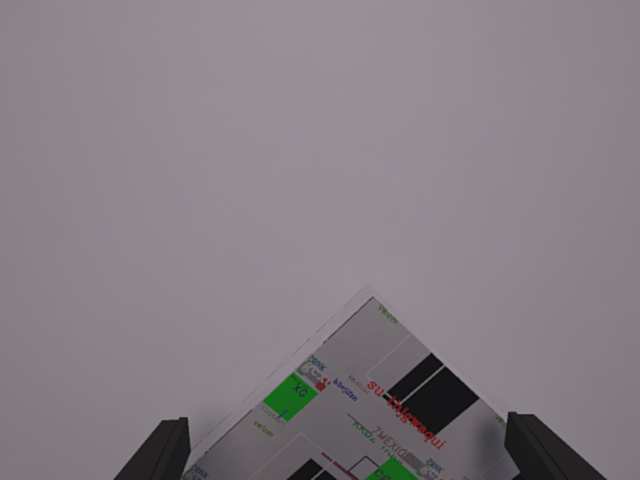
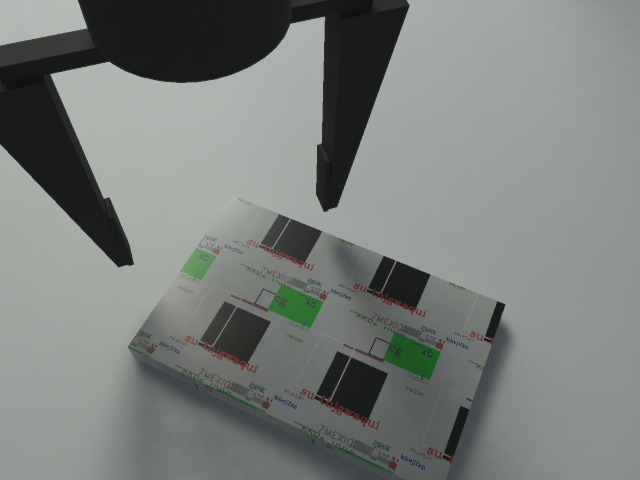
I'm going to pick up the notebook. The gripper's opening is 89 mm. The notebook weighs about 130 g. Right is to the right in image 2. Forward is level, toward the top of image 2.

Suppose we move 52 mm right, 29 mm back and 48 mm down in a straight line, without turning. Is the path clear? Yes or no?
No
